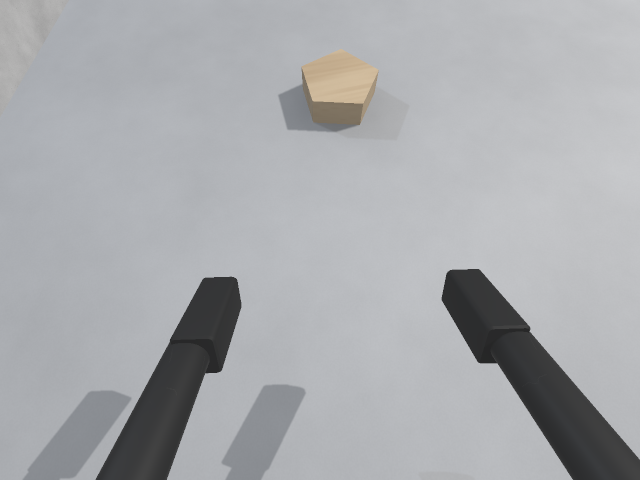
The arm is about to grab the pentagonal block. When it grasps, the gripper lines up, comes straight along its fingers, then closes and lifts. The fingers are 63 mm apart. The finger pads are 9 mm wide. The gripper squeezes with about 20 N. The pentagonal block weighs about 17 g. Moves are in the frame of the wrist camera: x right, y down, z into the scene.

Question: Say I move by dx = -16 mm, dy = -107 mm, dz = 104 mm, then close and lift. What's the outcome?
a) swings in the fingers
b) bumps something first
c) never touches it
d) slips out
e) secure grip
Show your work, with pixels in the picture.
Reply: Open fingertips: [256, 99] and [354, 96]
Their height above the table: 8 mm
Way in: a finger hits the pentagonal block at [363, 103].
Answer: b

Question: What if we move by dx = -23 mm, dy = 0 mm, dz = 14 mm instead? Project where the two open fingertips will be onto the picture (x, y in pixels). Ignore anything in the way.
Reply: [185, 285] and [362, 279]

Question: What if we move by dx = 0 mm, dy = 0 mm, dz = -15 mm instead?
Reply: [225, 301] and [465, 294]
